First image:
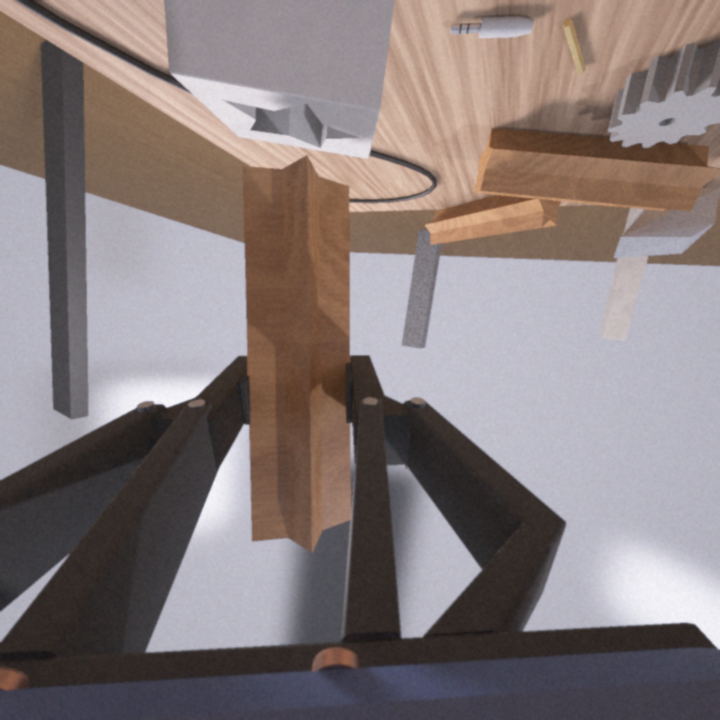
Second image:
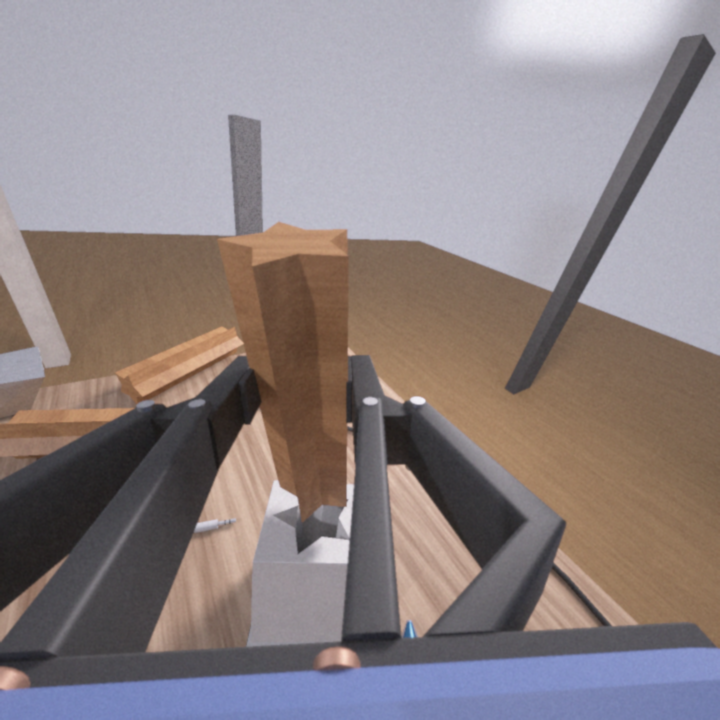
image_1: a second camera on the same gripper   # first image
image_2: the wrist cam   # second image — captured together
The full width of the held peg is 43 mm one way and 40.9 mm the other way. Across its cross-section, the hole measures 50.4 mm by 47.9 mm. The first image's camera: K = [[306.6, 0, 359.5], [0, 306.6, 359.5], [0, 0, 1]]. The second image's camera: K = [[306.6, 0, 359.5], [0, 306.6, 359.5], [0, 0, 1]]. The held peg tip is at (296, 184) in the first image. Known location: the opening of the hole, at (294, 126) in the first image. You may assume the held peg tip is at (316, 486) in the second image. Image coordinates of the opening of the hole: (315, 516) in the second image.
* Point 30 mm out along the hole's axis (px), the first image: (289, 211)
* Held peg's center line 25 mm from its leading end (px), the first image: (297, 244)
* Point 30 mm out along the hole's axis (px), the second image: (320, 478)
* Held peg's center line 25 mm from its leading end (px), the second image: (314, 463)
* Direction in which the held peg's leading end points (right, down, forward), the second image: [-0.03, 0.78, 0.62]
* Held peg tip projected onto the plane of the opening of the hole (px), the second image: (314, 509)
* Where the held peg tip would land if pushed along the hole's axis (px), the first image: (299, 131)

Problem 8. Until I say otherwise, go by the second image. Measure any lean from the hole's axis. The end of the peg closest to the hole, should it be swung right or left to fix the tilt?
It should be swung left.

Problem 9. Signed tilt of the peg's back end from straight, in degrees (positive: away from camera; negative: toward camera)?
-18°

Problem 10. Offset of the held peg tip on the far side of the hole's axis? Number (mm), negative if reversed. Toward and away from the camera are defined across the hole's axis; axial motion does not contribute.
5

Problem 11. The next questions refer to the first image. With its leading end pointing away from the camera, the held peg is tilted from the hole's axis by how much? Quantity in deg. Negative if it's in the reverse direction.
19

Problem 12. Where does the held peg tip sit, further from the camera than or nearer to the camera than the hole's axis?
Further

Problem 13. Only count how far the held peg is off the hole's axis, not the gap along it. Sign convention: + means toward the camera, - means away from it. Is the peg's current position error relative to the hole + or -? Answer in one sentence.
The error is -.
